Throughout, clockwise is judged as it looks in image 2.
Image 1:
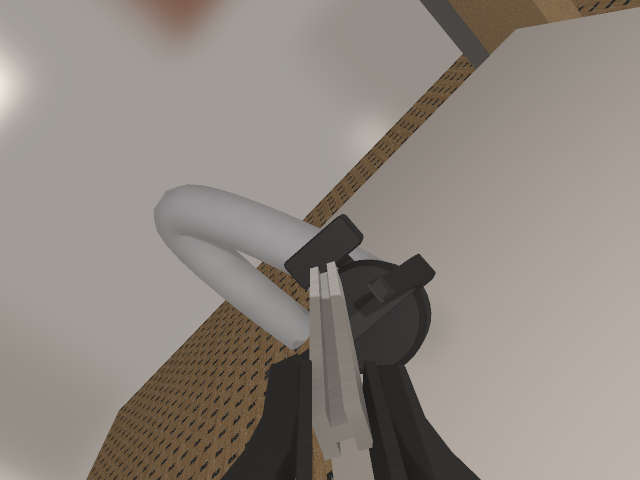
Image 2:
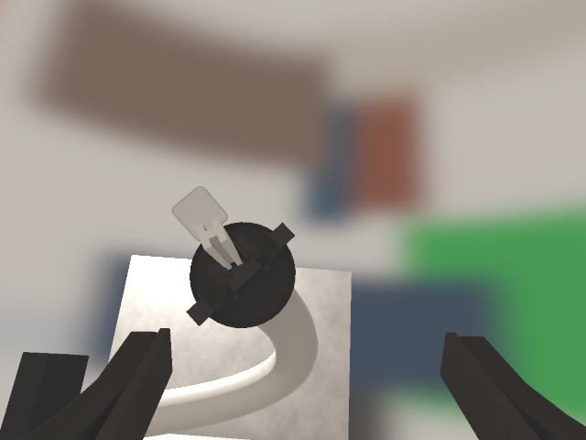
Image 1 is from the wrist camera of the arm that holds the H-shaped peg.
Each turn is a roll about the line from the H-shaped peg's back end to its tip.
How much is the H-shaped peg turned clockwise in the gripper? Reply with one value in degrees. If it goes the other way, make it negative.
19
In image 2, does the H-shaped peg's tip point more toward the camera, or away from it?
toward
